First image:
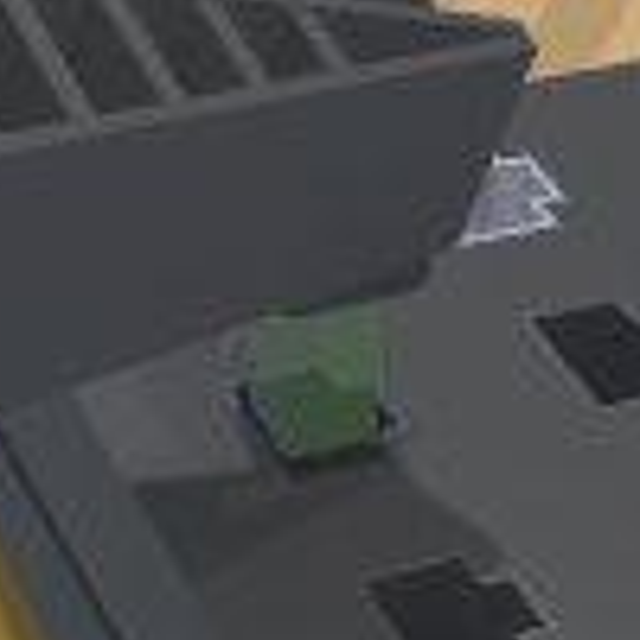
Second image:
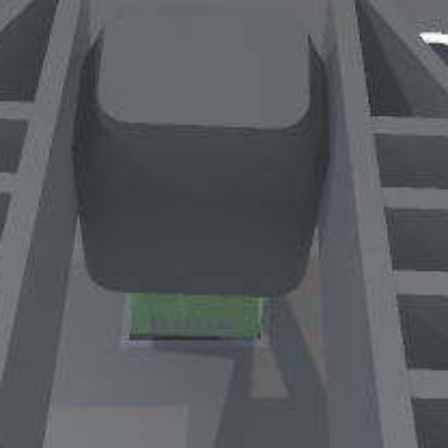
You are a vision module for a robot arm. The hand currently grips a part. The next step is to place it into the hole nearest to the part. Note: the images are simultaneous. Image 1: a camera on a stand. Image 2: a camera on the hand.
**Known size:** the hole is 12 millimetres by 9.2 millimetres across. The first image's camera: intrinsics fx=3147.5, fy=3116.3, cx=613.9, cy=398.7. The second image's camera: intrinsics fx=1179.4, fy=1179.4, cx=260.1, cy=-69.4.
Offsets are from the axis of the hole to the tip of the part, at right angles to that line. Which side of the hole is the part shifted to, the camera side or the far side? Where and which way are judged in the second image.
The camera side, 0.8 mm.

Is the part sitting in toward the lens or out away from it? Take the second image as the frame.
in

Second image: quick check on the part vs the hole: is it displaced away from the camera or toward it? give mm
toward the camera, 0.8 mm

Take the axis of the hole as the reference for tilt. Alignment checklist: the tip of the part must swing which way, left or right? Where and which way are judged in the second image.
right

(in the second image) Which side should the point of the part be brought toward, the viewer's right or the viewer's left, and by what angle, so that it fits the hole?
The viewer's right, 6°

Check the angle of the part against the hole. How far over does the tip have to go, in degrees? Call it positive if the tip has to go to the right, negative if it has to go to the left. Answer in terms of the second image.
+6°

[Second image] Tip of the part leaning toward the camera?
No

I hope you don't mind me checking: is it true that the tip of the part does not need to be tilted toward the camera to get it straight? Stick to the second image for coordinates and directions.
No
